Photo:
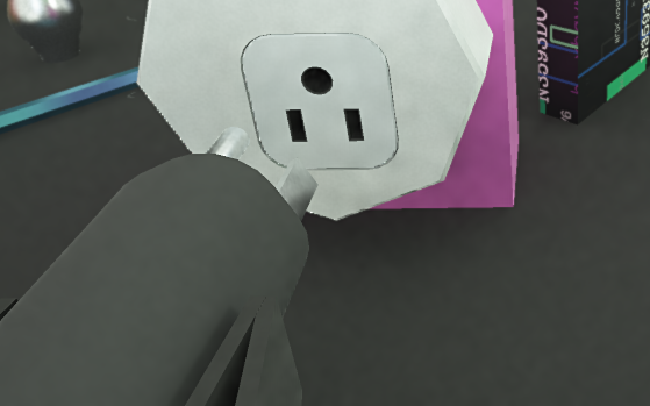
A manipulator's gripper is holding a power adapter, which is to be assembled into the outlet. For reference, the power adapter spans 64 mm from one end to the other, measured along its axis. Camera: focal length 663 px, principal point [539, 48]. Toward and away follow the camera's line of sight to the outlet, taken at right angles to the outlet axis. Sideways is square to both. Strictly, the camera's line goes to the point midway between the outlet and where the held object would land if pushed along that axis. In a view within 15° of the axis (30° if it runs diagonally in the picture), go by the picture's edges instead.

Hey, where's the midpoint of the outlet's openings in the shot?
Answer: [321, 105]
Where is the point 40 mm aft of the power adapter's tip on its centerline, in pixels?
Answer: [134, 355]
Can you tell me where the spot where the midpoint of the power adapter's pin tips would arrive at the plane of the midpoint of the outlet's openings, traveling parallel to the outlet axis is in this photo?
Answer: [312, 84]
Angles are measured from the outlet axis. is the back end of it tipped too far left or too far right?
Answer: right
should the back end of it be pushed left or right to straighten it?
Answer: left
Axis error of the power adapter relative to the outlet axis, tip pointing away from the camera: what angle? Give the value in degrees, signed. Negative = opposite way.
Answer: 2
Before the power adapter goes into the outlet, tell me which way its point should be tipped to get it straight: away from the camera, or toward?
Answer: Toward
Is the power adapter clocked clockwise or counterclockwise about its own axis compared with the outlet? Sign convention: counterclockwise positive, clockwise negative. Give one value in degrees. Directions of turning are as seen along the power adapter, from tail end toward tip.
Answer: 24
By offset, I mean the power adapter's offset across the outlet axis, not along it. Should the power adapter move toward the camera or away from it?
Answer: away
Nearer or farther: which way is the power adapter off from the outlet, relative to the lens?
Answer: Nearer
